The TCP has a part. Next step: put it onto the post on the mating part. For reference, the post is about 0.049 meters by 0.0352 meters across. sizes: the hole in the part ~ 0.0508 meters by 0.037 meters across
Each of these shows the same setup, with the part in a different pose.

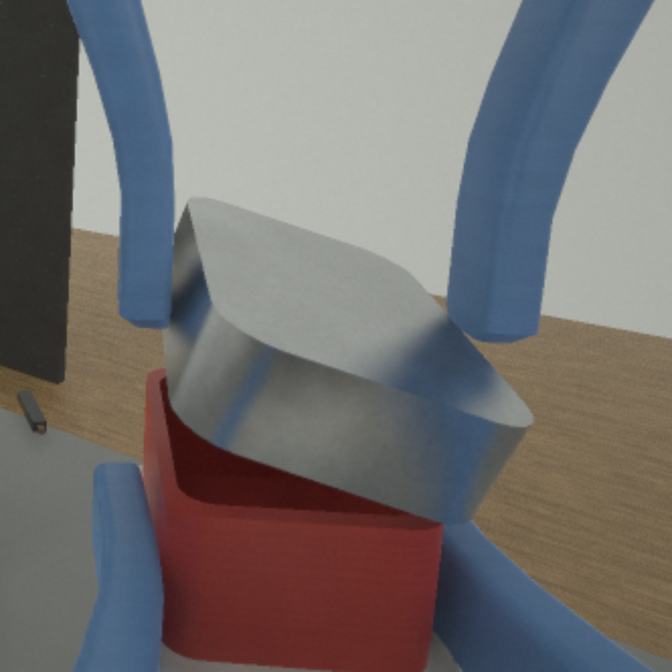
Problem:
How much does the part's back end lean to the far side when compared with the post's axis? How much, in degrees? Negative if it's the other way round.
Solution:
-4
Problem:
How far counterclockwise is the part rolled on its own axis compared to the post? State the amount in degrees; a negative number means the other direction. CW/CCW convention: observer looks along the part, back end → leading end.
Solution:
0
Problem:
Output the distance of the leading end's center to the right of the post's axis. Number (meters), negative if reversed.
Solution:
0.0021
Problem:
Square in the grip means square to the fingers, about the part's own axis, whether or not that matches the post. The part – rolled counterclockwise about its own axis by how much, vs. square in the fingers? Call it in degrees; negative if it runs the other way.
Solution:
-1
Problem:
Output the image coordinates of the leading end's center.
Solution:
(287, 372)
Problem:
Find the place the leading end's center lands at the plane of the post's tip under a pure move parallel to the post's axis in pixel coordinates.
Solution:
(283, 430)
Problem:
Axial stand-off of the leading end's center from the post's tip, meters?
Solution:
0.0095 m

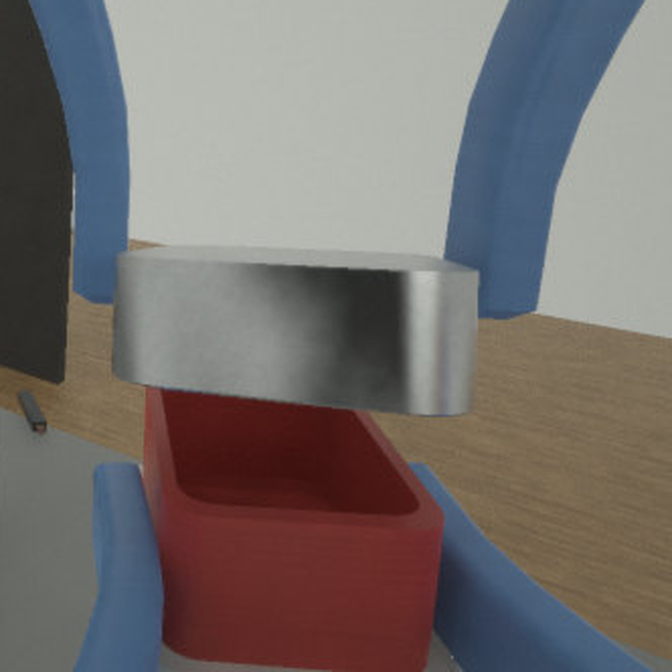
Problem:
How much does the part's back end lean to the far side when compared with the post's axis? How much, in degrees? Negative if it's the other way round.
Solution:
11
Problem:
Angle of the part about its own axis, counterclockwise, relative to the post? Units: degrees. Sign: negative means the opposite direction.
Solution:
-16
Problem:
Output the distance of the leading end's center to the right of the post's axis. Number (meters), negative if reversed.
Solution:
0.0019
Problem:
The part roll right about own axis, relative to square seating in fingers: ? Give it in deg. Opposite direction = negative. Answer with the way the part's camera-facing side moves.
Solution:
-16
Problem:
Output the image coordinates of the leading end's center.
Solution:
(287, 360)
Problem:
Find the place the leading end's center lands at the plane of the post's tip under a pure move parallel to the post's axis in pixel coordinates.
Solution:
(280, 455)
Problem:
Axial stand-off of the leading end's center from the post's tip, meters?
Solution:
0.0143 m

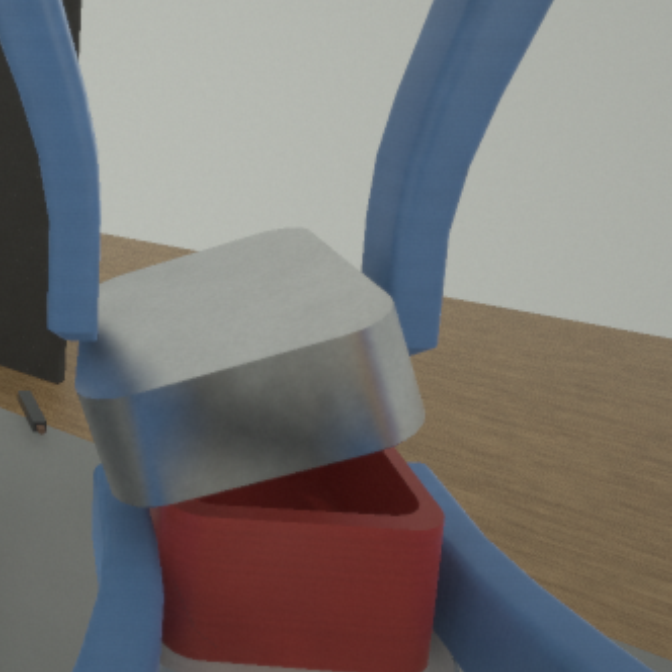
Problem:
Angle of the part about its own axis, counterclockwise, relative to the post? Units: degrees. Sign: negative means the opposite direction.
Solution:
0
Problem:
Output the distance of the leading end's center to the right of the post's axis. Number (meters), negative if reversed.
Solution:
-0.0051
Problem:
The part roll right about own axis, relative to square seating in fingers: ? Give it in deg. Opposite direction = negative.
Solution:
0
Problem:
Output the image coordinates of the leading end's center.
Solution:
(236, 387)
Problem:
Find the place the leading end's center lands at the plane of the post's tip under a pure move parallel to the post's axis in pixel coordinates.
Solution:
(234, 430)
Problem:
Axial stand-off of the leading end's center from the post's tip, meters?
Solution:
0.0069 m
